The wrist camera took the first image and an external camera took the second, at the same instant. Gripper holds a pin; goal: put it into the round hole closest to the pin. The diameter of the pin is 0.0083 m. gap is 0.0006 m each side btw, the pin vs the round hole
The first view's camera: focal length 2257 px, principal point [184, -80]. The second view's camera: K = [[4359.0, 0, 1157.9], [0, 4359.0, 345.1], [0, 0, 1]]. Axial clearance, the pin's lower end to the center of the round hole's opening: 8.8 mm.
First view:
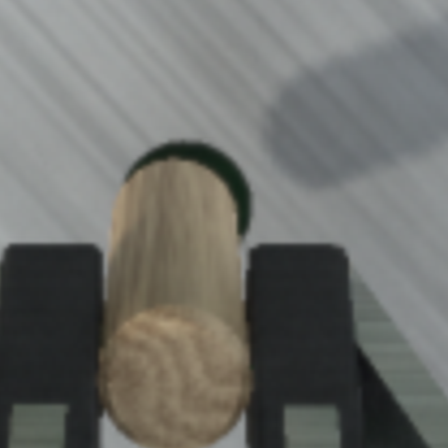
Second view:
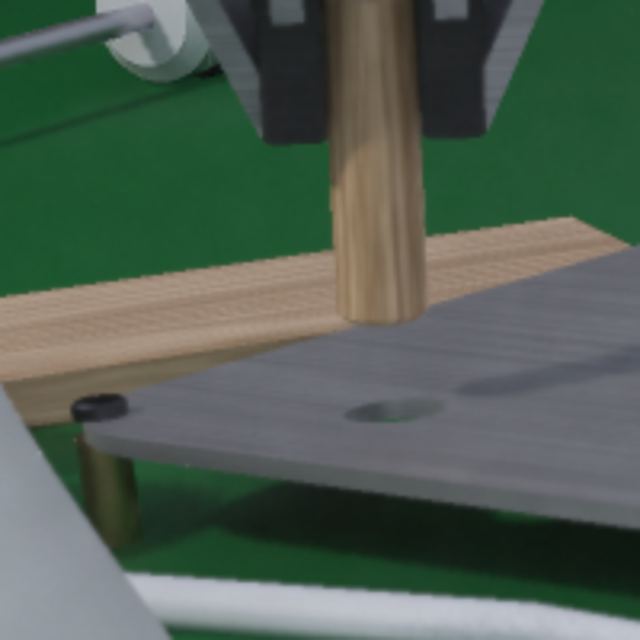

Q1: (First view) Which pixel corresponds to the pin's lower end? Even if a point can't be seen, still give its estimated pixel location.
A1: [174, 217]
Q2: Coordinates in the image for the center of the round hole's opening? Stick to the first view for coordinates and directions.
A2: [185, 207]
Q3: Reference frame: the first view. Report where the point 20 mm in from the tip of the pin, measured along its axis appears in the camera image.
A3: [174, 317]
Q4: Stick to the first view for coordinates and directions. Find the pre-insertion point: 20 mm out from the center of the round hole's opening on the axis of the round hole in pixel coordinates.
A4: [169, 274]
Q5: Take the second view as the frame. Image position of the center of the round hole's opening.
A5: [396, 410]
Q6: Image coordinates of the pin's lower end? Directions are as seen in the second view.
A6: [382, 315]
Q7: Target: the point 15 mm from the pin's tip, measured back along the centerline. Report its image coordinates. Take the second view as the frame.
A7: [375, 157]
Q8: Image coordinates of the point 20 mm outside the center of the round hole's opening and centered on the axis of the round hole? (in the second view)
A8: [374, 197]
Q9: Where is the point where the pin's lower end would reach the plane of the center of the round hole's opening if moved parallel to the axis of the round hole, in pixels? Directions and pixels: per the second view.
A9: [392, 408]
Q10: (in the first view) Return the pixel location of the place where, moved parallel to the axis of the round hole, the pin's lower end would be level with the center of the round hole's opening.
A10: [181, 191]
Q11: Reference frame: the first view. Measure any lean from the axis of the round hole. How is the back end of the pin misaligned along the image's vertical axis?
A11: Tilted down
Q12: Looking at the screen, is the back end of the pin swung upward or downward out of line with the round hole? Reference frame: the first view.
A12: downward
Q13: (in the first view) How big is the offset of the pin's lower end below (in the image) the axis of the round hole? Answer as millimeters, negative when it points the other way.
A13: -1.1
